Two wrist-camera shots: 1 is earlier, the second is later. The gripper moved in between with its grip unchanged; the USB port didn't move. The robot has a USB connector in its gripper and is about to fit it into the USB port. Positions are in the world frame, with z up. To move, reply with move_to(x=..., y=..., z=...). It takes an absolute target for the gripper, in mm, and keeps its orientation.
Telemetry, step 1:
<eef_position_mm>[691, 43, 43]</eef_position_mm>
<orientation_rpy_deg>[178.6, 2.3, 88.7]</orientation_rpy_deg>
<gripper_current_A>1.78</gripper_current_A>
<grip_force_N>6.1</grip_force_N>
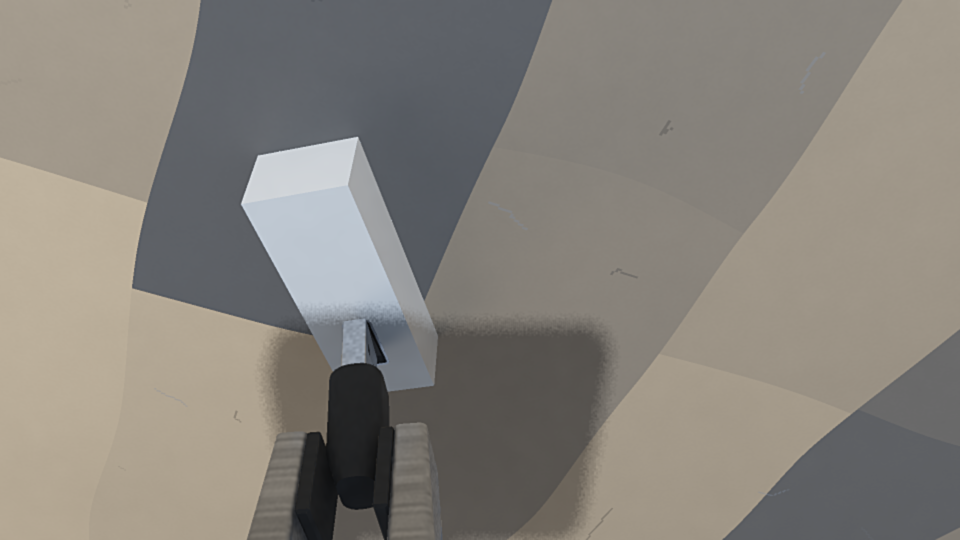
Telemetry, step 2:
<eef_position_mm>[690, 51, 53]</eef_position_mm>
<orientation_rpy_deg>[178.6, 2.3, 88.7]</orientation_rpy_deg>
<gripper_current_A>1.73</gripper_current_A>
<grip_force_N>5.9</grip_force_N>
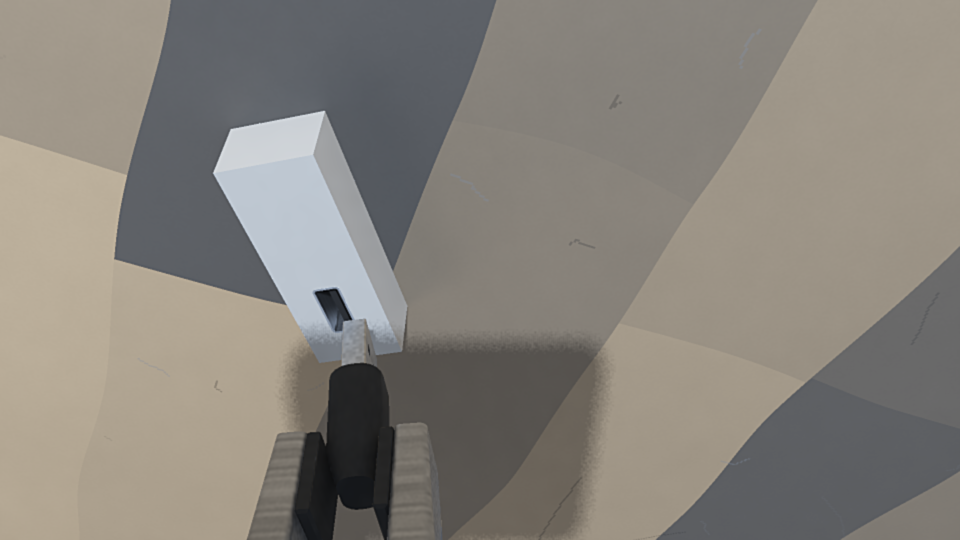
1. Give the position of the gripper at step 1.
[691, 43, 43]

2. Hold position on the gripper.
move_to(x=690, y=51, z=53)
